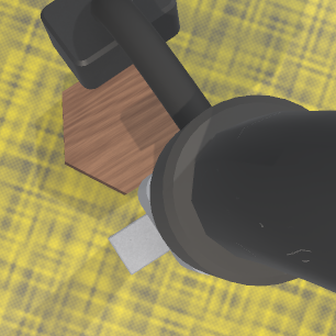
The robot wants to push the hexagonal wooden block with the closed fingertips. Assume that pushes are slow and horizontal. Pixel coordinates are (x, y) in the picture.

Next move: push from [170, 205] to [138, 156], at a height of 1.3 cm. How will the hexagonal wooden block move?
It slides along with almost no turn.
